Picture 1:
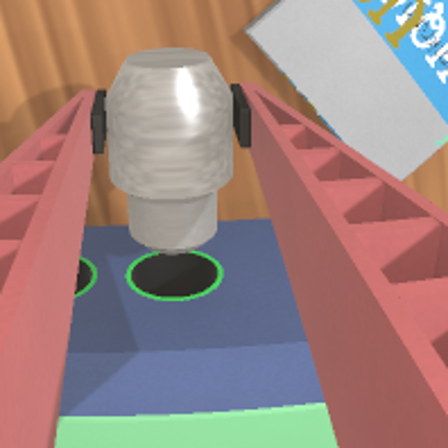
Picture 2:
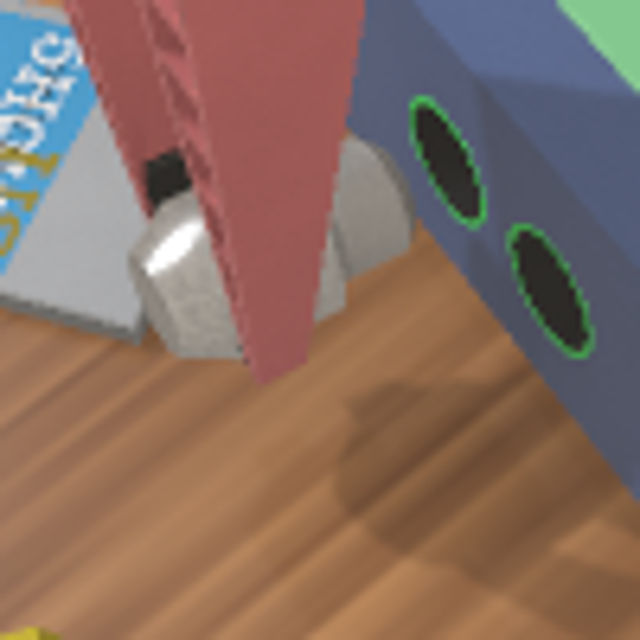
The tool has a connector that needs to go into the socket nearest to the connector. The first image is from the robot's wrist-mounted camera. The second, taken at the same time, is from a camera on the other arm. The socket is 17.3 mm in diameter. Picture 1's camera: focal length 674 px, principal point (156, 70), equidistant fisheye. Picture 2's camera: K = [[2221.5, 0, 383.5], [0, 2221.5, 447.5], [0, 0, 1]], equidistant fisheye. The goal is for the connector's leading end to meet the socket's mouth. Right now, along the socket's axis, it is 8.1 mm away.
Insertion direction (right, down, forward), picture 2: [0.86, -0.45, 0.24]
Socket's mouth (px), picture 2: (447, 162)
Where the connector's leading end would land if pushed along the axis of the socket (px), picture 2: (446, 161)
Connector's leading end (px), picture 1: (173, 238)
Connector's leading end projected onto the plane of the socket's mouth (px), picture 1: (175, 274)
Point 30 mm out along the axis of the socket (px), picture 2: (249, 259)
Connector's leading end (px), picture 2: (394, 186)
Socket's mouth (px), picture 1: (174, 273)
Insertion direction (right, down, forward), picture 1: [0.04, 0.96, 0.26]
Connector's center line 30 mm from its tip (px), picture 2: (193, 285)
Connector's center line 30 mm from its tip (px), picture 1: (168, 89)
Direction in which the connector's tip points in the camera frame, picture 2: [0.86, -0.45, 0.25]
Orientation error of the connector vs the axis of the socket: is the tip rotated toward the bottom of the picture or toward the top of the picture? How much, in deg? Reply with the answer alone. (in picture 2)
0.0 degrees
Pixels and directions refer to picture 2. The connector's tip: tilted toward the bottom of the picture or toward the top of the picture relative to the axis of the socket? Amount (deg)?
0.0 degrees
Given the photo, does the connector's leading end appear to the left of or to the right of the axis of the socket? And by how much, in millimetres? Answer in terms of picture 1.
Right, 0.1 mm
